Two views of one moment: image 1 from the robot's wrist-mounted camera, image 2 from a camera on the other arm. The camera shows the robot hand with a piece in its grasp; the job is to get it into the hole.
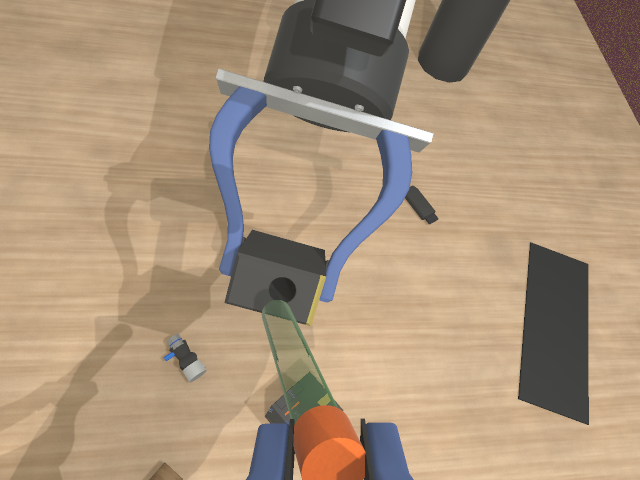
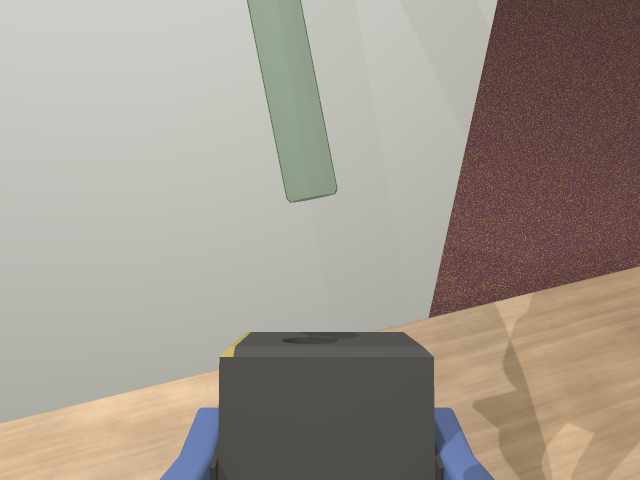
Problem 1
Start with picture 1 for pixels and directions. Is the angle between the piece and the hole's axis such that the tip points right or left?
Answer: Left

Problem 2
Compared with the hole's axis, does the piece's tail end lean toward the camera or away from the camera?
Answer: Toward

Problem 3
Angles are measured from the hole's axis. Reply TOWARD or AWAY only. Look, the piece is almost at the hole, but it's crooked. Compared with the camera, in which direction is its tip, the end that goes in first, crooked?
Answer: AWAY

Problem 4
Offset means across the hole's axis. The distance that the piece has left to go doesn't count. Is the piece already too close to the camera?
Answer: Yes
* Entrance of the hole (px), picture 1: [282, 290]
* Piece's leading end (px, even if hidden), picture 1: [276, 313]
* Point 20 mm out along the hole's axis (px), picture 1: [279, 305]
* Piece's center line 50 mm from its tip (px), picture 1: [295, 364]
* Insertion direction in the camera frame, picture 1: [0.00, -0.23, 0.97]
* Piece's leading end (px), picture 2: [312, 198]
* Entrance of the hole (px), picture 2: [310, 339]
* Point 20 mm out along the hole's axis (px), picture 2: [310, 255]
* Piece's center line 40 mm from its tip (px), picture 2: [279, 31]
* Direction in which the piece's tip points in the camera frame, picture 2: [0.19, 0.98, 0.04]
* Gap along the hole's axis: 34 mm
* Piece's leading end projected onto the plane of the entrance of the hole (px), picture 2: [312, 340]
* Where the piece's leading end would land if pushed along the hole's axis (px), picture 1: [282, 287]
